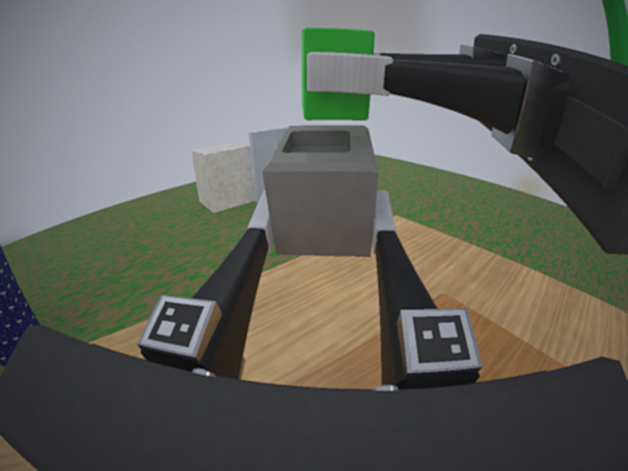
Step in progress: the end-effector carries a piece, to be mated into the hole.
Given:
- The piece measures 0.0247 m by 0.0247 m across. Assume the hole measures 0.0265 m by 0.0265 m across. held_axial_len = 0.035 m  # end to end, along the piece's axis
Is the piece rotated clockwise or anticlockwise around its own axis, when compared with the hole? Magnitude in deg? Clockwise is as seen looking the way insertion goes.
10° anticlockwise
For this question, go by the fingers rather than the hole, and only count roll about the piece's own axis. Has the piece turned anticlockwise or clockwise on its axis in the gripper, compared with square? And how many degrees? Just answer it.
10° anticlockwise
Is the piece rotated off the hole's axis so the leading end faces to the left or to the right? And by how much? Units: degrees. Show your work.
Leading end at (332, 112)
30 mm back along its center line: (335, 40)
If it were straight, that would be at (330, 39)
The difference has a component of 4.3 px to the right
At about 2.65 px/mm, that's 4.3 / 2.65 = 1.6 mm
Its back end leans asin(1.6 / 30) = 3° that way, so its leading end points to the left
Answer: 3° left
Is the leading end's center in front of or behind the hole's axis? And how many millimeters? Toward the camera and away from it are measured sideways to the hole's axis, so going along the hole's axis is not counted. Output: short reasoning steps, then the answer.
Leading end at (332, 112), hole at (318, 140)
Gap along the axis ≈ 11.0 mm
Pushed straight in, it lands at (333, 136)
Its miss has a component of 3.0 px away from the viewer
Scale that way ≈ 0.8 px/mm
Offset = 3.0 / 0.8 = 3.8 mm
Answer: 3.8 mm behind
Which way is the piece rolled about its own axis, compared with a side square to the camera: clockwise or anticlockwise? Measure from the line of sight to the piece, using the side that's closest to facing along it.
anticlockwise
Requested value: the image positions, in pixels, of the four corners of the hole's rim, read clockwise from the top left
(291, 130), (349, 130), (351, 152), (280, 153)
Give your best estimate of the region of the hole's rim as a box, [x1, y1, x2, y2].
[280, 130, 351, 153]
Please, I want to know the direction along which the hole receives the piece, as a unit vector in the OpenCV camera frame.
[0.04, 0.78, 0.62]
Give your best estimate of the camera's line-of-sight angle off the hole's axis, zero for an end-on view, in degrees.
70
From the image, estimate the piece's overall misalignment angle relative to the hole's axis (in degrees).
3
